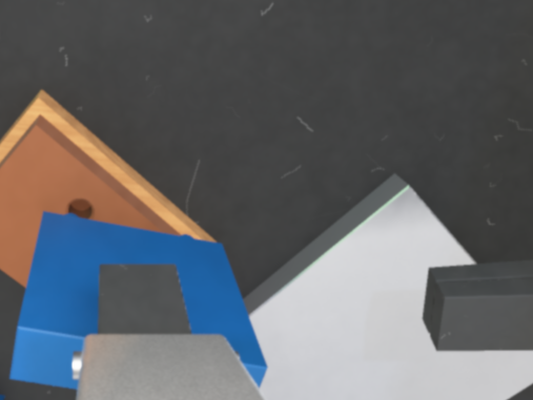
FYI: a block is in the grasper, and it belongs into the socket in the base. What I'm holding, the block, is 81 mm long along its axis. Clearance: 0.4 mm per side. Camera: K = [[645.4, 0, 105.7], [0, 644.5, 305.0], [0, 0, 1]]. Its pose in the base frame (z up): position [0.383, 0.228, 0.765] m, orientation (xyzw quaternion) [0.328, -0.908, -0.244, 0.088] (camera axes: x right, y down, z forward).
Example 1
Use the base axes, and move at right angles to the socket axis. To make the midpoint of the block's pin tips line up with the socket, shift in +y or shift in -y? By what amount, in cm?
+y, 0.6 cm
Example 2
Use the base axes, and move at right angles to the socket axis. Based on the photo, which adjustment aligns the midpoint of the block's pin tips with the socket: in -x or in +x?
-x
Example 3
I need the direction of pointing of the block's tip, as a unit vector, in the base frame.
[0.00, 0.00, -1.00]
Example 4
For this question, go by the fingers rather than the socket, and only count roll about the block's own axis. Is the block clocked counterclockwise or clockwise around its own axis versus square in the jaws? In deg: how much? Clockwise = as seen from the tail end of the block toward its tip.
clockwise, 11°
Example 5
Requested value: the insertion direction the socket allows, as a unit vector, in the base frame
[0.00, 0.00, -1.00]
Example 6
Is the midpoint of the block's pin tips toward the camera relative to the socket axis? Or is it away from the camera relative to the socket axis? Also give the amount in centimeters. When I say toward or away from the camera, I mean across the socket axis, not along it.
toward, 0.6 cm
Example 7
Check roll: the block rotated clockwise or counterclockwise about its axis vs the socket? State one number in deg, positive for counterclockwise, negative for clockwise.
30
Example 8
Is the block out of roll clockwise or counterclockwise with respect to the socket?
counterclockwise
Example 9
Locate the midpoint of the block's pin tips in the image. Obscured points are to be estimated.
[127, 233]
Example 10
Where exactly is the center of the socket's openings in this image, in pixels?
[123, 247]
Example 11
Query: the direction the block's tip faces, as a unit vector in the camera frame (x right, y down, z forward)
[0.00, -0.50, 0.87]
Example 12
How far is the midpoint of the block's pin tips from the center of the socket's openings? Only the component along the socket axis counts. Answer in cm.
0.2 cm
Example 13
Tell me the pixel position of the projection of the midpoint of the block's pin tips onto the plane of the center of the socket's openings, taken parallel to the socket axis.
[127, 230]
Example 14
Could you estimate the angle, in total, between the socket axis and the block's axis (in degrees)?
0°
